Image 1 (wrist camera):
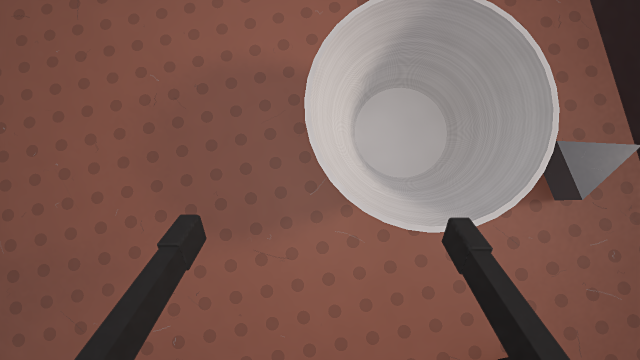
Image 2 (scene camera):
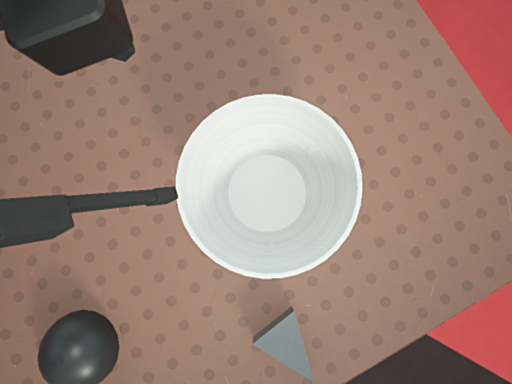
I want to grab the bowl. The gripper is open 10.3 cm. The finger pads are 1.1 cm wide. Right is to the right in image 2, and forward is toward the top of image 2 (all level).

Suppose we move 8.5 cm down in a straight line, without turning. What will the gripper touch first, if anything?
The bowl
